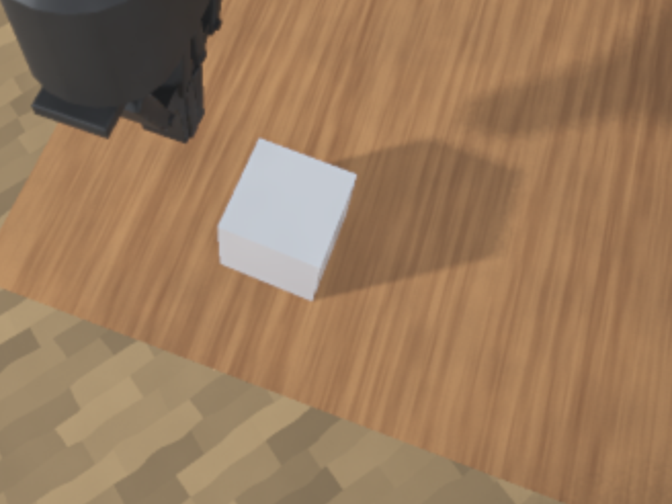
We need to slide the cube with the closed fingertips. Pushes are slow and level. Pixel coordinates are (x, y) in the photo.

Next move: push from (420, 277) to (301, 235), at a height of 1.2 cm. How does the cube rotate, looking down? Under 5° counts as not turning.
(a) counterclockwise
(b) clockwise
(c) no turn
c
